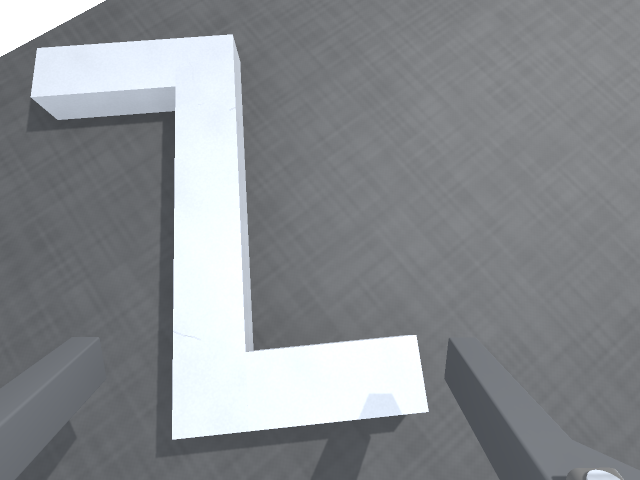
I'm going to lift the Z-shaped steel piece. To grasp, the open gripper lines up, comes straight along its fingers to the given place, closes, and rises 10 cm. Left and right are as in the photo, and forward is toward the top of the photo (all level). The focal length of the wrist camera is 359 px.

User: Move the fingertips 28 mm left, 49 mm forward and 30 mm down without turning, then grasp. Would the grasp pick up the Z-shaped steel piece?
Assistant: Yes

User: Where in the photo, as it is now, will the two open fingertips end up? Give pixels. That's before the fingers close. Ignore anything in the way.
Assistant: (93, 211) and (328, 212)

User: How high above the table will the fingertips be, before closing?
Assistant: 10 mm
